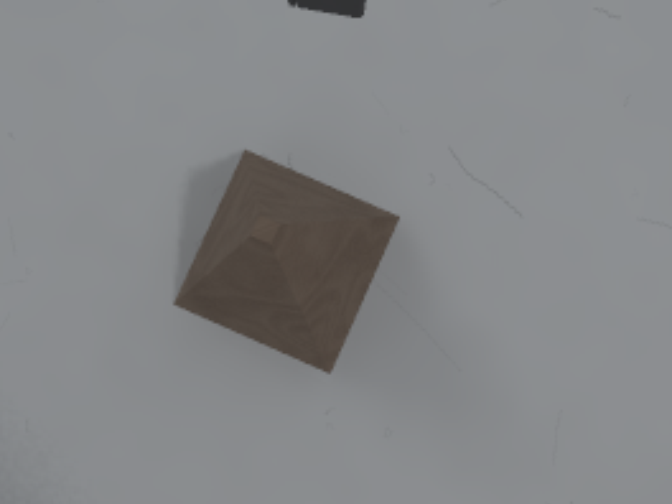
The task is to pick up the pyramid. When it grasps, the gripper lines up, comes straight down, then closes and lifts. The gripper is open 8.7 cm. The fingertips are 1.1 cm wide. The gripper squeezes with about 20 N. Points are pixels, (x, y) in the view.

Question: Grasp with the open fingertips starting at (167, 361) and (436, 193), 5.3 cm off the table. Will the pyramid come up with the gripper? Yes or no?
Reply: No
